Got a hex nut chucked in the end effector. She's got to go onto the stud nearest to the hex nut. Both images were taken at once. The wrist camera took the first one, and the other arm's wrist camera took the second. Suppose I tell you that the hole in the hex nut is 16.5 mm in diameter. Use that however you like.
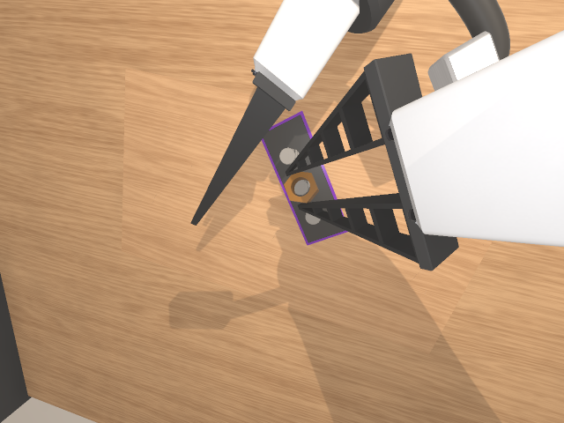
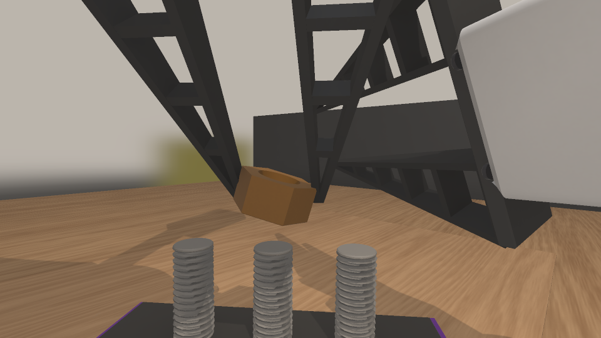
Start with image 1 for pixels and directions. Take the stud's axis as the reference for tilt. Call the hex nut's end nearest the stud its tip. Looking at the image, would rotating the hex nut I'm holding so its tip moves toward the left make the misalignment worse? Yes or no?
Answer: No

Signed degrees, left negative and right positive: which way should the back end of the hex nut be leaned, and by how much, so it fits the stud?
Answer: +5°

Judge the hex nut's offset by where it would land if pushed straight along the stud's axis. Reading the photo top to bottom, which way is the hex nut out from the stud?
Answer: Toward the top

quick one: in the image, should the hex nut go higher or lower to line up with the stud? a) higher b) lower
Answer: b

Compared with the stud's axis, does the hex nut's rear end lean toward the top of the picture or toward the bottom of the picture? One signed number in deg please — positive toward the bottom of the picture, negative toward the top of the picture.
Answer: -15

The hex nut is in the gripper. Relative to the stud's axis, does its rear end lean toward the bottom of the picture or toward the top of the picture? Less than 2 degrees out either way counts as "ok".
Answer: up

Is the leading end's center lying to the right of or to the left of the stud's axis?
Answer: right

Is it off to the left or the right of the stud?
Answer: right
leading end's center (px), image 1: [303, 188]
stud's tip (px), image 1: [300, 187]
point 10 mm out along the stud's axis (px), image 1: [299, 189]
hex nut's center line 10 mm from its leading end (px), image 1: [301, 187]
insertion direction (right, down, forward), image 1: [0.19, -0.24, 0.95]
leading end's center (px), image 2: [269, 211]
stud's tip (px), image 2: [273, 246]
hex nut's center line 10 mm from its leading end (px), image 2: [276, 186]
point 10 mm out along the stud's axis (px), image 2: [273, 221]
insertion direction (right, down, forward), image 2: [-0.01, 1.00, 0.06]
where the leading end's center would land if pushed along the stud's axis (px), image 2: [269, 249]
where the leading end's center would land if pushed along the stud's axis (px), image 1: [304, 186]

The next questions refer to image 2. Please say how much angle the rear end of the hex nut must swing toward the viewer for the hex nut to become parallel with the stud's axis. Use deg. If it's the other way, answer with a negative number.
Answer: -5

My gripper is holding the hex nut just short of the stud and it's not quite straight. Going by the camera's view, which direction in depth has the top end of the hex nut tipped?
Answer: Toward the camera
